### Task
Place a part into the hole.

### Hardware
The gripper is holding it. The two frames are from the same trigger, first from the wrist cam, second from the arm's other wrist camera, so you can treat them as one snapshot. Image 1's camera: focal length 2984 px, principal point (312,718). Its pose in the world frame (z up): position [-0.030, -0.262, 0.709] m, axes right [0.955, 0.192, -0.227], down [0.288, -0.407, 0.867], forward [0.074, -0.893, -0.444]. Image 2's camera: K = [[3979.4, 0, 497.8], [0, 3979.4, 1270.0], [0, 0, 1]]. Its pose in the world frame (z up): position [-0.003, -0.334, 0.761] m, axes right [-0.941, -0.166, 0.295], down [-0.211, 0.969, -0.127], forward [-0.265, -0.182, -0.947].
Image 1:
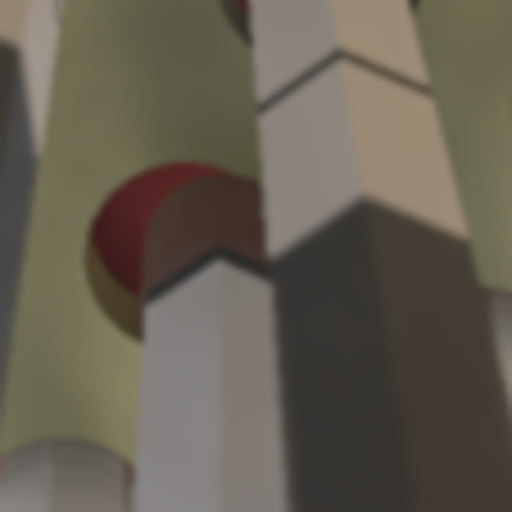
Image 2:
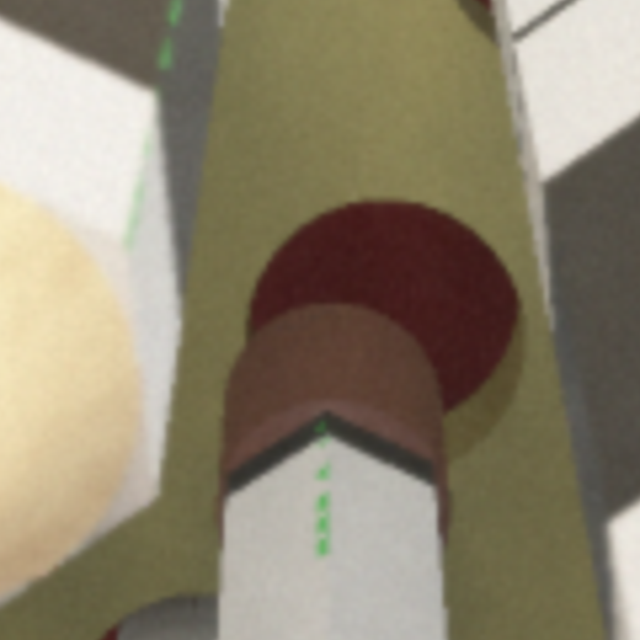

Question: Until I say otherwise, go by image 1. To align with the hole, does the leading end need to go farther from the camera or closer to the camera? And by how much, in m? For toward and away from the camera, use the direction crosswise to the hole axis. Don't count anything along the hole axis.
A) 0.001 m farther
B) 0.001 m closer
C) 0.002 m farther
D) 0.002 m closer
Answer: C

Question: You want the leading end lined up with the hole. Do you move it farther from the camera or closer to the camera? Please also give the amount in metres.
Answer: farther, 0.002 m

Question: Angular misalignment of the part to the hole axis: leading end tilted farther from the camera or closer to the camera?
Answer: farther
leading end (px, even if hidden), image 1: (224,245)
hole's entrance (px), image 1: (186,259)
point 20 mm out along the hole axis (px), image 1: (185,395)
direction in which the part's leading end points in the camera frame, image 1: [-0.03, -0.43, 0.90]
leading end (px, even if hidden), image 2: (332,402)
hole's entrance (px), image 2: (385,341)
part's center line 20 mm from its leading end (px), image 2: (334,585)
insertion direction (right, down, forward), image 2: [-0.03, -0.47, 0.88]
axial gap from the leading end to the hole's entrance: 0.003 m
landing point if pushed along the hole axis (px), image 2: (332,383)
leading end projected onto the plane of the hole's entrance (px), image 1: (223,228)

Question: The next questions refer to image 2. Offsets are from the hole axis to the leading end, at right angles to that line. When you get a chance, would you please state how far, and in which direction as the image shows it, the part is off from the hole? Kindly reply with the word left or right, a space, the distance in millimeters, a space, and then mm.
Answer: left 2 mm

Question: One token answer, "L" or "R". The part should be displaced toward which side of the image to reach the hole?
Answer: R
